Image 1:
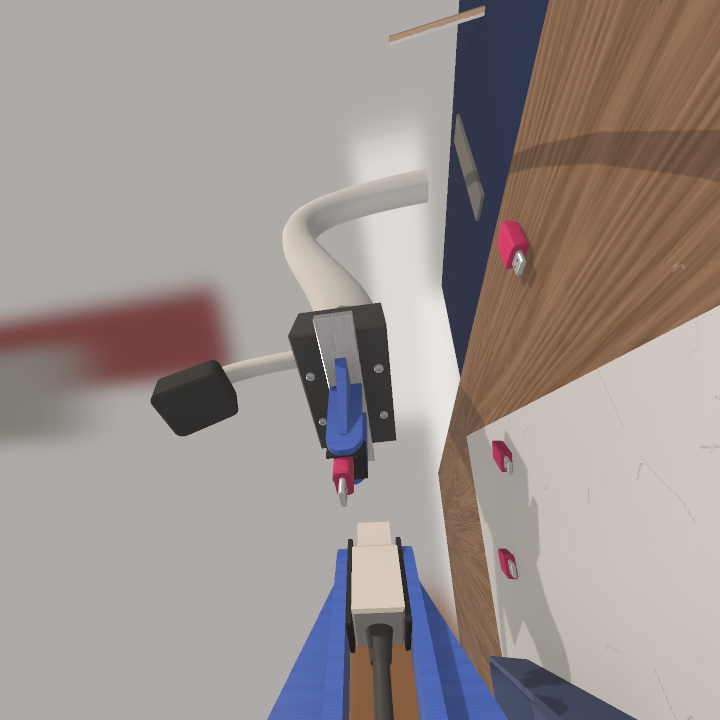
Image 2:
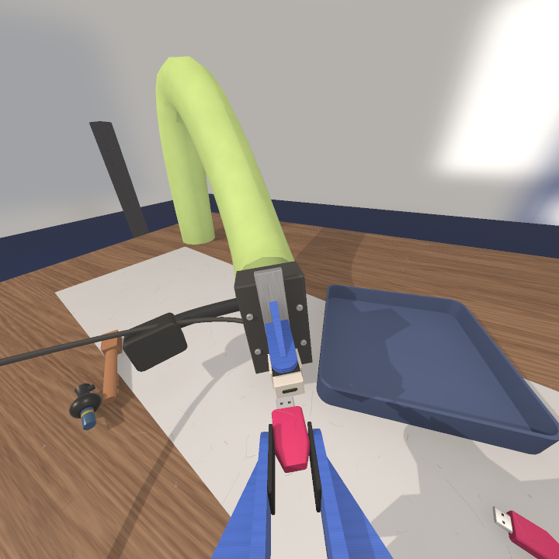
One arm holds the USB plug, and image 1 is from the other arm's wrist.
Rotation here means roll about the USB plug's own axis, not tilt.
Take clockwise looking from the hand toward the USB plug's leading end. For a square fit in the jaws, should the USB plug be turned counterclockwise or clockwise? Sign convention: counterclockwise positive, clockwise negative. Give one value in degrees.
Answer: 0
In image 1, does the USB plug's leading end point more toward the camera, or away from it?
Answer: Toward
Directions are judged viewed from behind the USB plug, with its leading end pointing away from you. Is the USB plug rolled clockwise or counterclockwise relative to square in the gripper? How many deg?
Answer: 0°
